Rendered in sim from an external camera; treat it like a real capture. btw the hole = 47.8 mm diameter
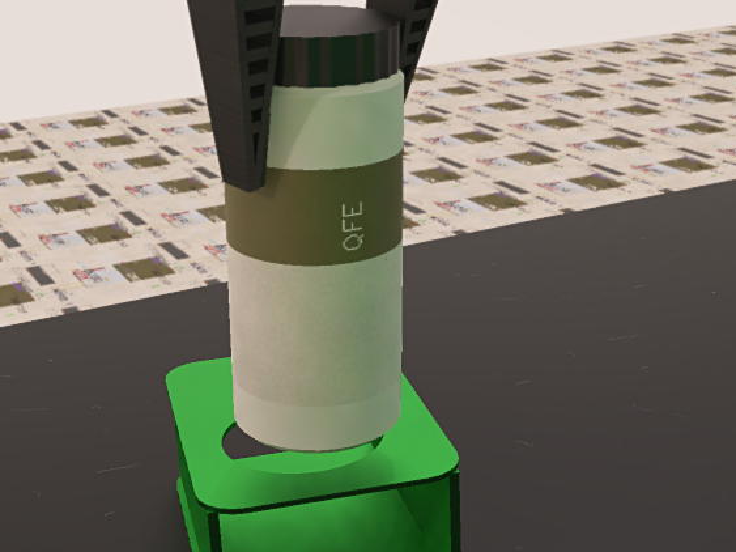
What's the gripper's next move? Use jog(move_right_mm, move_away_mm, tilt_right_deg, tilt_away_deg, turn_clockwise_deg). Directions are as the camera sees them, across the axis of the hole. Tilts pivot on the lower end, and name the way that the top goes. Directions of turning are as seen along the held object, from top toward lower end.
jog(-4.6, 15.3, -2, 2, 0)

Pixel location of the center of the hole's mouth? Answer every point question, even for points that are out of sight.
(303, 434)

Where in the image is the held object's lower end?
(318, 416)

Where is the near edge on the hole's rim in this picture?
(305, 472)

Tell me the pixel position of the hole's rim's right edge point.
(383, 428)

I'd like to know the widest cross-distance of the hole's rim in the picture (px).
163

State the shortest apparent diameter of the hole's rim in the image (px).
72

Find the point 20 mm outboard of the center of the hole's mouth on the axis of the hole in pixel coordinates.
(298, 372)

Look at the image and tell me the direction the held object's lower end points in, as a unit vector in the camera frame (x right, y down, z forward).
[-0.01, 0.92, 0.38]

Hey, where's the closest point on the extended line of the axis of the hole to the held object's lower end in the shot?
(300, 394)

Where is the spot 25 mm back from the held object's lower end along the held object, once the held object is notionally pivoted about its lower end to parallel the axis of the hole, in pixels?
(312, 333)

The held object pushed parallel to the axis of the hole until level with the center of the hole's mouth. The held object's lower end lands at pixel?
(320, 457)
